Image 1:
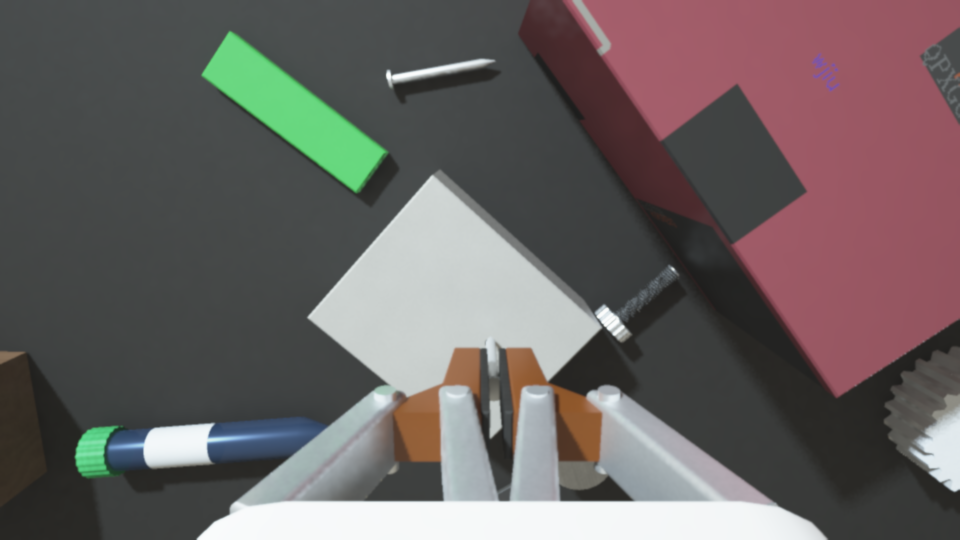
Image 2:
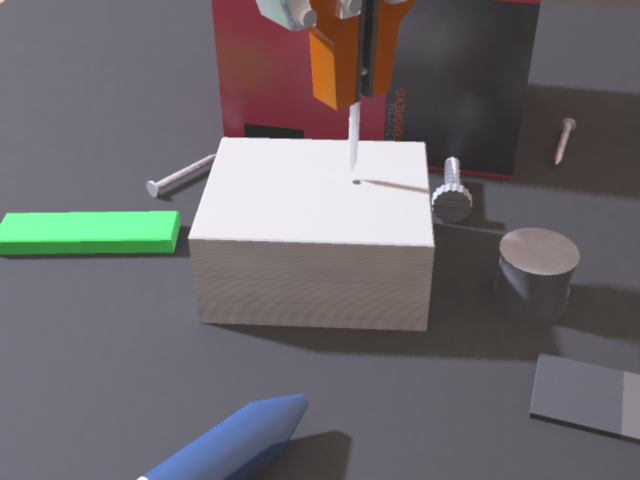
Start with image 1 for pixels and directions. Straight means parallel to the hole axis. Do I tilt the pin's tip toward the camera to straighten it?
No.
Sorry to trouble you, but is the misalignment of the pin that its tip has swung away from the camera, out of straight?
No
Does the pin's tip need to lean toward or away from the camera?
It needs to lean away from the camera.
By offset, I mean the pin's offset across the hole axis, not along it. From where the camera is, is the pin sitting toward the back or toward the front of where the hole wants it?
front
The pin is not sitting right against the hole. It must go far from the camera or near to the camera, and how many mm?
Far from the camera, by 3 mm.
